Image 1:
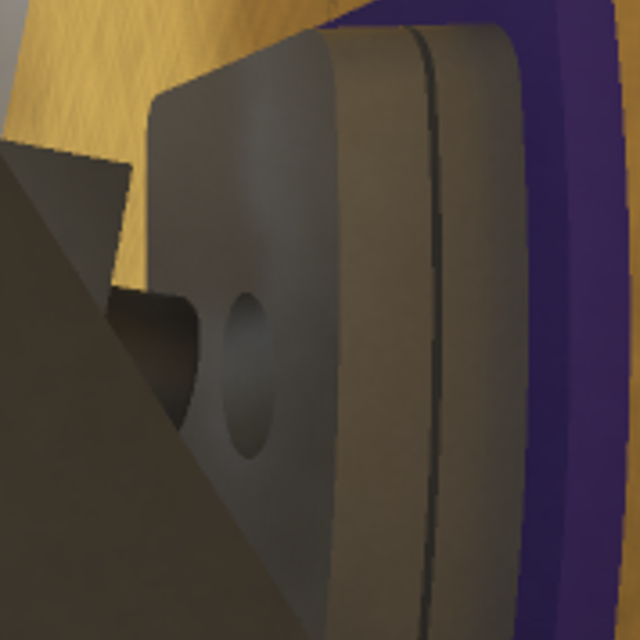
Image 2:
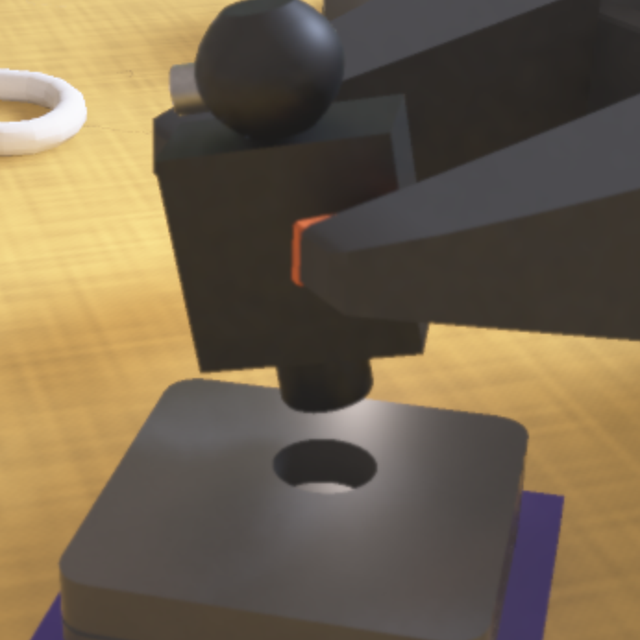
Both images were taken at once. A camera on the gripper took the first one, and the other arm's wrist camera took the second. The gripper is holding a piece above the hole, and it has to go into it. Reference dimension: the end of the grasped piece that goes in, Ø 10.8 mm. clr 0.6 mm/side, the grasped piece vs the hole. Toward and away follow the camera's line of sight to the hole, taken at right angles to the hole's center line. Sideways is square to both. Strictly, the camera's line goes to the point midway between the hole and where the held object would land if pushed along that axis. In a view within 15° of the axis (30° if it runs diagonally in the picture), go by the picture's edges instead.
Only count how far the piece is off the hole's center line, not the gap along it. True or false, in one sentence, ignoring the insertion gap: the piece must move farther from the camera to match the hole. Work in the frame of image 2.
False, it must not move farther from the camera.
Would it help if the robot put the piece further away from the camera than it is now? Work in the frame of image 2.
No
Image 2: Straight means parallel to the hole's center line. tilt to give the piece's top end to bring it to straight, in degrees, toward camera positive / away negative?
+2°
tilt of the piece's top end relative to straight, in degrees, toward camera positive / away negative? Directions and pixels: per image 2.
-2°
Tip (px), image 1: (172, 377)
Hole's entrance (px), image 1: (246, 375)
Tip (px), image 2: (327, 392)
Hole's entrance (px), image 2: (324, 465)
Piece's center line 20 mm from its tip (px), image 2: (298, 231)
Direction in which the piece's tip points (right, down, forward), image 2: [0.19, 0.87, 0.45]
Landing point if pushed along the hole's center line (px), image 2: (325, 443)
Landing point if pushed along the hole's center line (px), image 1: (270, 370)
